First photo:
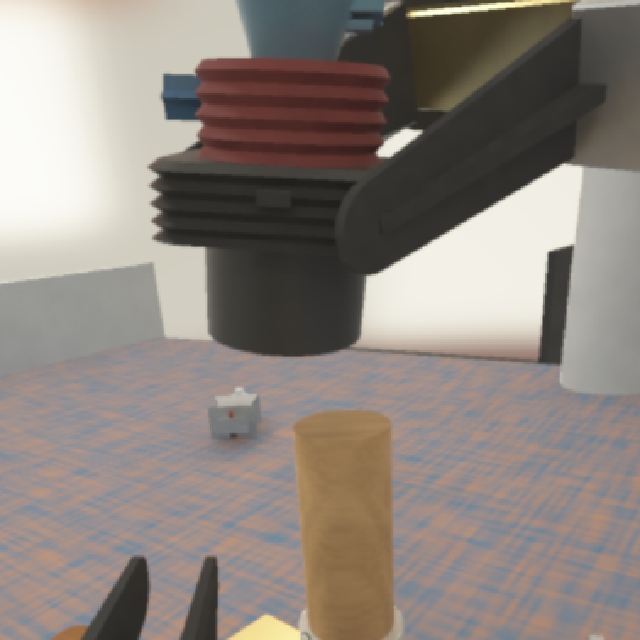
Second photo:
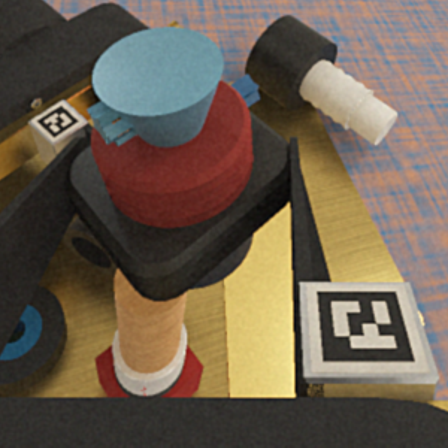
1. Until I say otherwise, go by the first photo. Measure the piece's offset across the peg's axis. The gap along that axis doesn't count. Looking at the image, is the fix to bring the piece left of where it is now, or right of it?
The fix is to bring it right.
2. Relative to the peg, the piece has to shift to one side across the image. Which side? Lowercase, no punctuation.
right
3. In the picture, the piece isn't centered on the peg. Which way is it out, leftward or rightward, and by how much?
Leftward, 12 mm
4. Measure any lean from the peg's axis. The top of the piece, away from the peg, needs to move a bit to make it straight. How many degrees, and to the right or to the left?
6.7° to the left
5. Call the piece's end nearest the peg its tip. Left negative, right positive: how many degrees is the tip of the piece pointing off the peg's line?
-6.7°
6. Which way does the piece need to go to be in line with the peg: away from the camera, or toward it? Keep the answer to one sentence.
It needs to go toward the camera.
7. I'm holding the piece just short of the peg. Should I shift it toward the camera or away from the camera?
I should shift it toward the camera.
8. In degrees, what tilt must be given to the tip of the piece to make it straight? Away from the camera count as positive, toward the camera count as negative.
-8.0°
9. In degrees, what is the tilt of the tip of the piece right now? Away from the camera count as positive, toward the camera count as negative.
+8.0°
